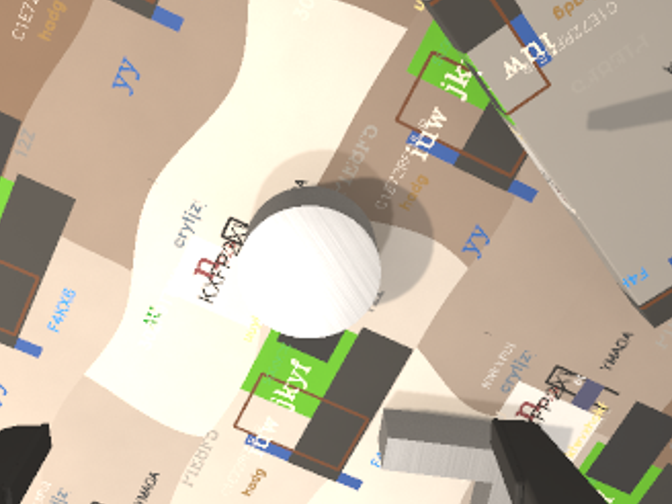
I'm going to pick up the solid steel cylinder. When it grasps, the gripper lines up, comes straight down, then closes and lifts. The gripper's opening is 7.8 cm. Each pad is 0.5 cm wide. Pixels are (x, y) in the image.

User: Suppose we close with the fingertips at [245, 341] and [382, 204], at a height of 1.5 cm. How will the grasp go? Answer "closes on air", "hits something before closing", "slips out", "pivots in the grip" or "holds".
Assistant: holds
